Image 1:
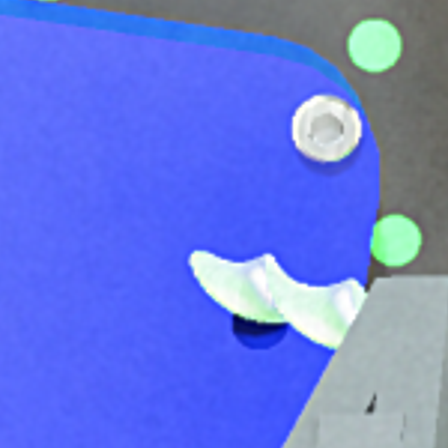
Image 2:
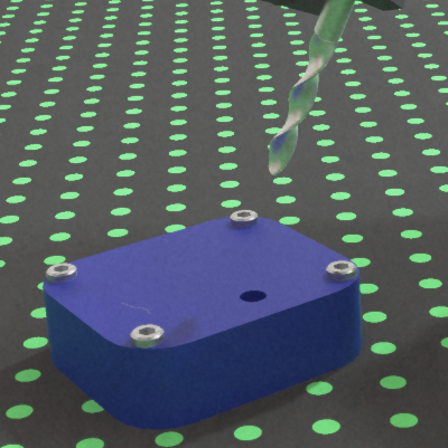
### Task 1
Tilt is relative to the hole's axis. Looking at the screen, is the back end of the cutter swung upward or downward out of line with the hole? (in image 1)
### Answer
upward
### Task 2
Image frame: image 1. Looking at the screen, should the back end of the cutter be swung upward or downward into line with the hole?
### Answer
downward
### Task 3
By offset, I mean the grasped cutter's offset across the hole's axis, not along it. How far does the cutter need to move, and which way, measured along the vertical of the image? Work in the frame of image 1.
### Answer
9.9 mm toward the bottom
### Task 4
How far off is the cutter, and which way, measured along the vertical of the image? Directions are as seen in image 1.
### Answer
9.9 mm toward the top
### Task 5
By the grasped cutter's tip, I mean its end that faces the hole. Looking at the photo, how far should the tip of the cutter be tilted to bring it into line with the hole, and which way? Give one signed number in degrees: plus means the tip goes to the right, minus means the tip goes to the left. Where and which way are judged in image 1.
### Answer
27.3°
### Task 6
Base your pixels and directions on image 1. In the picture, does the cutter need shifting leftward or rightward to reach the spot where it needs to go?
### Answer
It needs shifting rightward.
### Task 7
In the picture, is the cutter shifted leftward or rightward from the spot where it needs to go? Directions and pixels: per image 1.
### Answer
It's shifted leftward.
